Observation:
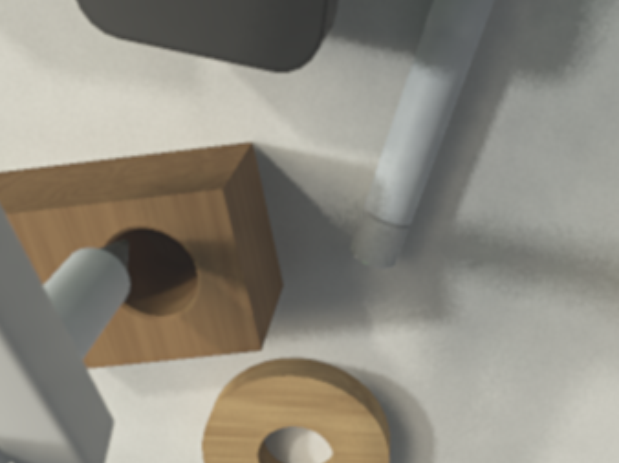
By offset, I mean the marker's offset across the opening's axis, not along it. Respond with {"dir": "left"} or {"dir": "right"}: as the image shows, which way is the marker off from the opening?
{"dir": "left"}
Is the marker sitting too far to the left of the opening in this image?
Yes
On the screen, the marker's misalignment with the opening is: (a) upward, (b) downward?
(a) upward
